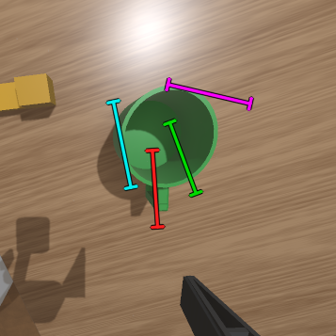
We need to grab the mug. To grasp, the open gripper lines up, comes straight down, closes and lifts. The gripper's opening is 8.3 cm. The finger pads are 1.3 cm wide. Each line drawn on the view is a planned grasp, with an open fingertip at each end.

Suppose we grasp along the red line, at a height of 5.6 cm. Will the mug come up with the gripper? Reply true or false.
true
